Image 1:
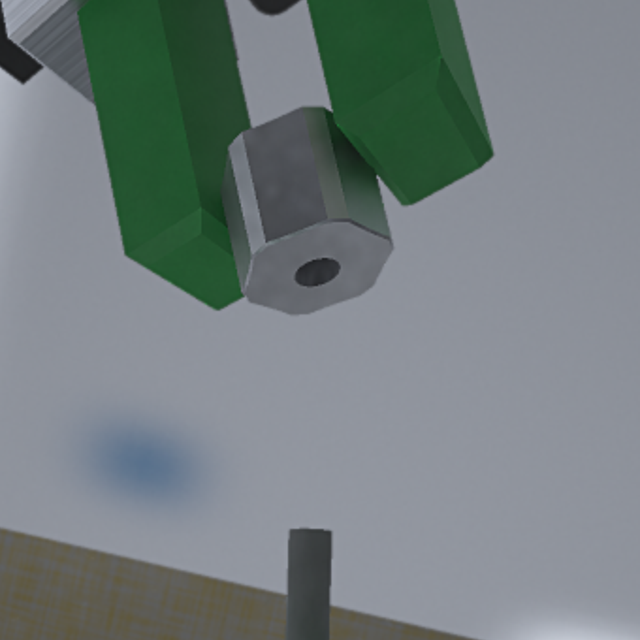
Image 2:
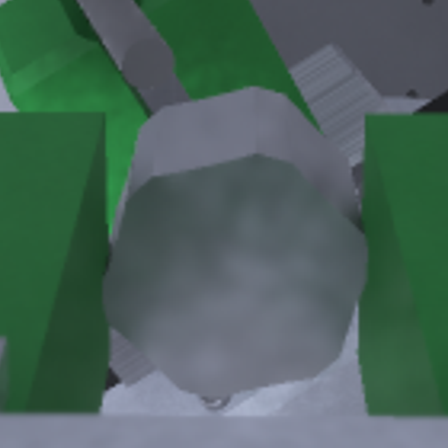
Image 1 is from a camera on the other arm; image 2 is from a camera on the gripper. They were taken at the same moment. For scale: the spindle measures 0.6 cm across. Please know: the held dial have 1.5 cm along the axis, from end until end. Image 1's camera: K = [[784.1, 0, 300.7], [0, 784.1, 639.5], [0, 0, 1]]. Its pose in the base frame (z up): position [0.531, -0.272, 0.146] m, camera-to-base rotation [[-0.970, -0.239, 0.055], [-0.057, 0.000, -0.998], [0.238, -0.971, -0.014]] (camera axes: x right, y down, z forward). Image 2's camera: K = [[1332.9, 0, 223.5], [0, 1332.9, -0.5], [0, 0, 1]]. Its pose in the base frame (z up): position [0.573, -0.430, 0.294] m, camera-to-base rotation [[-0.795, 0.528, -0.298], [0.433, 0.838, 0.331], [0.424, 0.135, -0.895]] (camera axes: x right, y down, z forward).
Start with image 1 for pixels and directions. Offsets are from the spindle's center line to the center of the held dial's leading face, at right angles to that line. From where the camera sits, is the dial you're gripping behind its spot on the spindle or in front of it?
In front
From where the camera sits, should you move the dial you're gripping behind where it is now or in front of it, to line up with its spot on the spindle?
Behind
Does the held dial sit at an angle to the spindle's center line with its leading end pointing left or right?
Right
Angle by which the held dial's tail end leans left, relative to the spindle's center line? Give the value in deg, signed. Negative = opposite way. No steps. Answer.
14
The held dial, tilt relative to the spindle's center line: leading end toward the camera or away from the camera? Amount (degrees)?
Toward, 8°
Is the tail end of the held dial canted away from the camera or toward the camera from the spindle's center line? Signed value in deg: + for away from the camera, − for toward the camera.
8
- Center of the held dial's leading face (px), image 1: [317, 272]
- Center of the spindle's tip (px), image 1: [310, 530]
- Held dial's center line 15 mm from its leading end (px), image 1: [294, 170]
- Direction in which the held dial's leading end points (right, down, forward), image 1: [0.21, 0.97, -0.11]
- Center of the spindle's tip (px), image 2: [148, 64]
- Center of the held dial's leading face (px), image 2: [235, 196]
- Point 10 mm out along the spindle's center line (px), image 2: [168, 93]
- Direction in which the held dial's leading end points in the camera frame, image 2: [0.01, -0.27, 0.96]
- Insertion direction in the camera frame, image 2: [-0.27, -0.26, 0.93]
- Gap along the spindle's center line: 34.2 mm
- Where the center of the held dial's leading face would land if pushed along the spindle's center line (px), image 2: [151, 73]
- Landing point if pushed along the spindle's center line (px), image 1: [308, 529]
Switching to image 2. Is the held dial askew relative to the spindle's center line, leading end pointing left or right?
Right
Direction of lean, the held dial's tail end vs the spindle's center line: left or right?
Left
